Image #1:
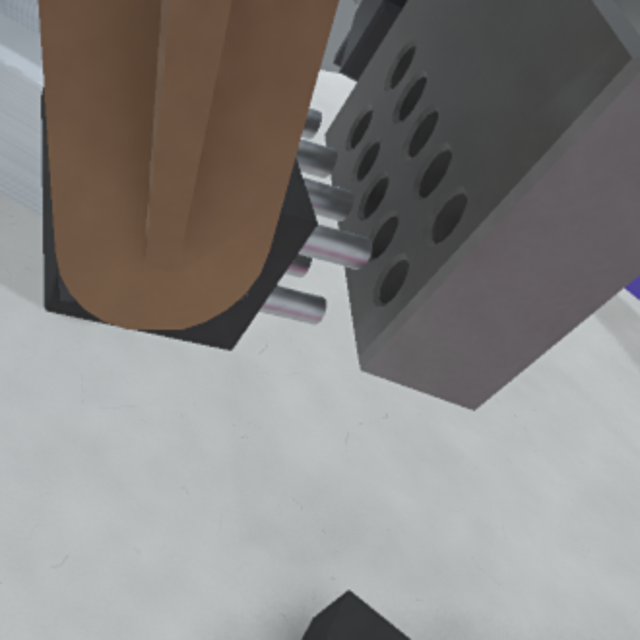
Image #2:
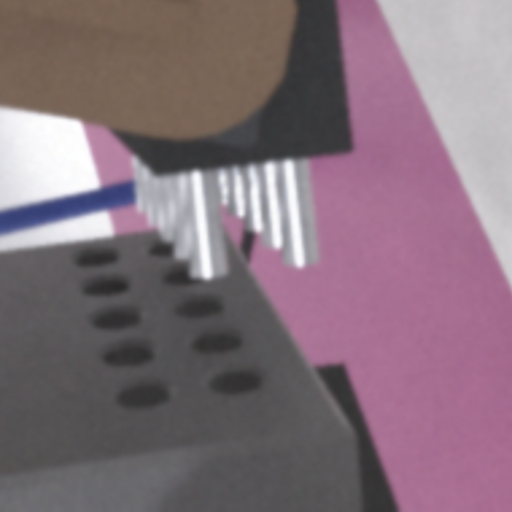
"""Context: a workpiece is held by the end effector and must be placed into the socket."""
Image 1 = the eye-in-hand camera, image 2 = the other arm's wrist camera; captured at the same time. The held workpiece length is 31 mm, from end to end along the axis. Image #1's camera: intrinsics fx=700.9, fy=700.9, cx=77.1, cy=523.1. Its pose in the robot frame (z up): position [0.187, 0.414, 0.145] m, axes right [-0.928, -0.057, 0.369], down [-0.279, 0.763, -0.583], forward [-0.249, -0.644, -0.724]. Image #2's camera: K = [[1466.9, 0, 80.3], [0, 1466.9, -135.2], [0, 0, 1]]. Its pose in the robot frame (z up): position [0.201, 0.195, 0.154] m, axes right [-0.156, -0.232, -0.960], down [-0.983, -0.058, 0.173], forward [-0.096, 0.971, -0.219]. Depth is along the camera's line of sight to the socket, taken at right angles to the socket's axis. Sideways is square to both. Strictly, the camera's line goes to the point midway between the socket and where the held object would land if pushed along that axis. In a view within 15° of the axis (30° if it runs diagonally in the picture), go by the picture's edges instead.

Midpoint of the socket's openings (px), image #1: (395, 166)
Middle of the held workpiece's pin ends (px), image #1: (309, 194)
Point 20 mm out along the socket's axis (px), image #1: (239, 99)
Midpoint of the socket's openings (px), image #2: (157, 311)
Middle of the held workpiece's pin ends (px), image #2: (219, 232)
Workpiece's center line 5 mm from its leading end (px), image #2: (213, 180)
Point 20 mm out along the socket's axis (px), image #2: (137, 108)
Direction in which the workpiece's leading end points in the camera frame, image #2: [0.11, 0.99, -0.05]
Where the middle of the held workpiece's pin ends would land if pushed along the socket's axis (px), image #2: (225, 302)
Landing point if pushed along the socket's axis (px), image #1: (359, 214)
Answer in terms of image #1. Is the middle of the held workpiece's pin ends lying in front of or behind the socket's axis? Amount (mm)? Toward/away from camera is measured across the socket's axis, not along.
Behind, 2.8 mm
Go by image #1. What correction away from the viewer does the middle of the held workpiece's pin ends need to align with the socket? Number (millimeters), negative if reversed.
-2.8
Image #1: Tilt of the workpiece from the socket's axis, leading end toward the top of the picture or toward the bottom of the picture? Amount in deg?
Up, 4 degrees
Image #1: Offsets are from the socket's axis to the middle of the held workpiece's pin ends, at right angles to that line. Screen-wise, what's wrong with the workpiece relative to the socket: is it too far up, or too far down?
It's too far down on the screen.
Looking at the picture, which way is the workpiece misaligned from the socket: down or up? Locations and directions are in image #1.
Down
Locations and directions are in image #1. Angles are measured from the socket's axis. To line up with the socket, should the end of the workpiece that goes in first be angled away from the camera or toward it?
toward
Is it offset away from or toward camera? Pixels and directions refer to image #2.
Away
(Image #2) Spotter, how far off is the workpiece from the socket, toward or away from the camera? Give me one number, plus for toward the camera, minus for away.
-0.8 mm
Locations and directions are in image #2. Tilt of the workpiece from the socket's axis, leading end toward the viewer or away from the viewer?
Toward
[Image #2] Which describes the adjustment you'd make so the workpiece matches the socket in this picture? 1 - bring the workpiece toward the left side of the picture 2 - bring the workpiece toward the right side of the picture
1
